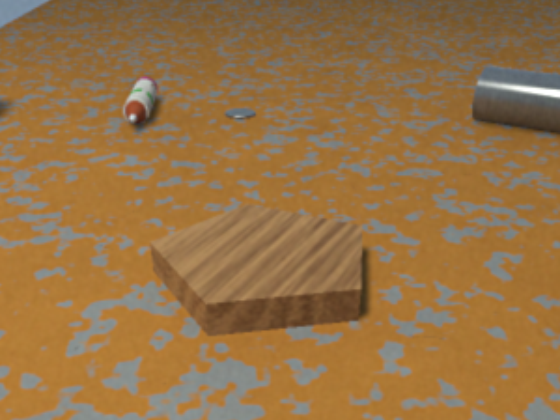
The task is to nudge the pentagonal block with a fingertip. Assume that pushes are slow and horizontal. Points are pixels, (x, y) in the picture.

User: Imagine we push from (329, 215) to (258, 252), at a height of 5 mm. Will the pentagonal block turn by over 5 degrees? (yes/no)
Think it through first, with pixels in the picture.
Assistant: In the picture, it goes mostly left.
The center of mass is at (265, 263).
The push's line passes above the center of mass.
Pushing left, above the center of mass, turns it counterclockwise.
Answer: yes
